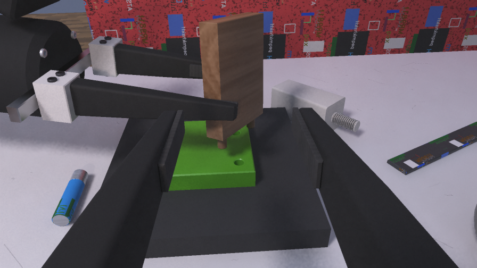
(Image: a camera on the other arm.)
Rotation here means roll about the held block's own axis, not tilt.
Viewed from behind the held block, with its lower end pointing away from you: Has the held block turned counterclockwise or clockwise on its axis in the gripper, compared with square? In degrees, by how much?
clockwise, 26°
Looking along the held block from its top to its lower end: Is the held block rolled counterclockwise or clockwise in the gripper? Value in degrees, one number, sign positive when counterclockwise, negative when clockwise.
-26
